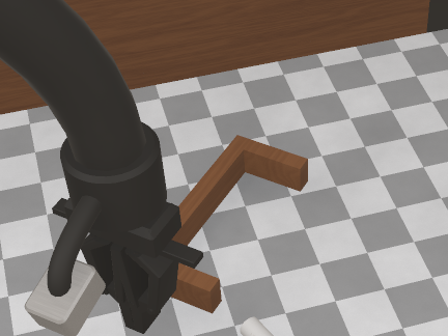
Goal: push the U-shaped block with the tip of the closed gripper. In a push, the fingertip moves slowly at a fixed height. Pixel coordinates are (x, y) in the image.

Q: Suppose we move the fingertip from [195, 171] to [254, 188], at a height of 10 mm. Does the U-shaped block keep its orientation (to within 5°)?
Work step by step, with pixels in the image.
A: In the image, it goes mostly right.
The center of mass is at [211, 213].
The push's line passes above the center of mass.
Pushing right, above the center of mass, turns it clockwise.
Answer: No.
